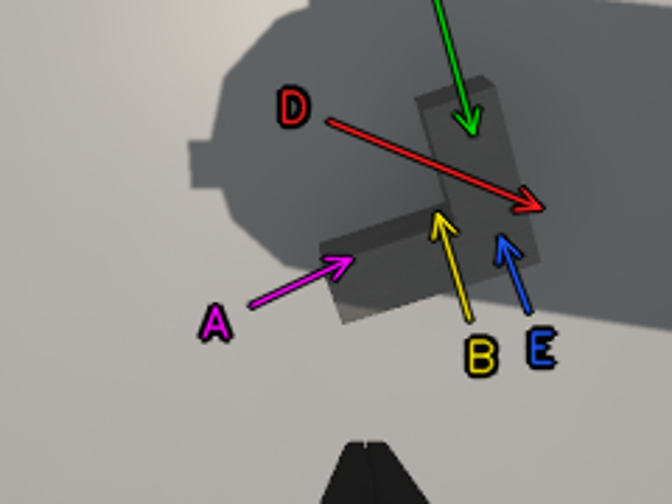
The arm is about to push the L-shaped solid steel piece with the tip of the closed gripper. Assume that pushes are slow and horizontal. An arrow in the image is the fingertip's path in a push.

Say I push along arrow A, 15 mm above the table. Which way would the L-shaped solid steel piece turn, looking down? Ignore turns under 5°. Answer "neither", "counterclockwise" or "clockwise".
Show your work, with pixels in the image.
The push goes from [251, 305] to [350, 259].
In the image, it goes mostly right.
The center of mass is at [441, 216].
The push's line passes through the center of mass.
Pushing right, through the center of mass, slides it with almost no turn.
Answer: neither
